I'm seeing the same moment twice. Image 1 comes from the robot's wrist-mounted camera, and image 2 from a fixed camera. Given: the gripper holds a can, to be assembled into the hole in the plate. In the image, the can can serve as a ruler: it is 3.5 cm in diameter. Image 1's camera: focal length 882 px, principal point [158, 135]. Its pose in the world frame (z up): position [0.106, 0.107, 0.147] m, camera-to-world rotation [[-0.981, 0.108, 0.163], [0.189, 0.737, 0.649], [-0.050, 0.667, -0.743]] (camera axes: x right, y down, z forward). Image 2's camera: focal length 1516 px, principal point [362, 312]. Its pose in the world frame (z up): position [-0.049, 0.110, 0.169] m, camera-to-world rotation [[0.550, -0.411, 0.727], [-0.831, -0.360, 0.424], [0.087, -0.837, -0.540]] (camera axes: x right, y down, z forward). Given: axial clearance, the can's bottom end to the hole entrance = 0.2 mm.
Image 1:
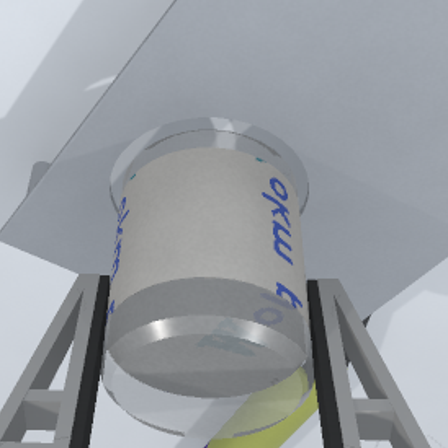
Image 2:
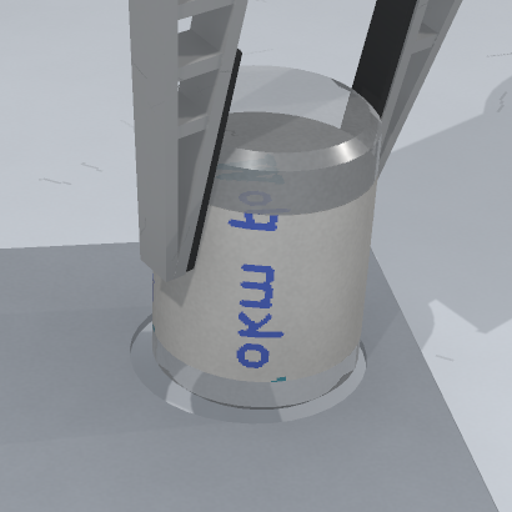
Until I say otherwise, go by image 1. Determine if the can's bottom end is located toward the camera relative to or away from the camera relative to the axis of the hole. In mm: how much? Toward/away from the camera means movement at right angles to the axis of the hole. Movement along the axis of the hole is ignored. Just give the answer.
toward, 1.6 mm
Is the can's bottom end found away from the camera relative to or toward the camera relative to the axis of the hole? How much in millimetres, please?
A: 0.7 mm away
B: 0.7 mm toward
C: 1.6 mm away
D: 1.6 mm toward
D
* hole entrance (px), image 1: [208, 192]
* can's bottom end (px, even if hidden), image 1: [209, 187]
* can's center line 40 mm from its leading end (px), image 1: [206, 356]
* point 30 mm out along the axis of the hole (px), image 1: [207, 312]
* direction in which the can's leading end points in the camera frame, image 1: [0.05, -0.67, 0.74]
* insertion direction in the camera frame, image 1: [0.05, -0.67, 0.74]
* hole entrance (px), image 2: [249, 351]
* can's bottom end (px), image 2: [255, 355]
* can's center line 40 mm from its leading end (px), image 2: [268, 144]
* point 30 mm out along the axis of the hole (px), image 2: [257, 198]
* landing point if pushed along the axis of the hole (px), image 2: [255, 356]
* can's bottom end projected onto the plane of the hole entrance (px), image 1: [209, 186]
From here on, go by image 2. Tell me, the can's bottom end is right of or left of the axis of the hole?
right
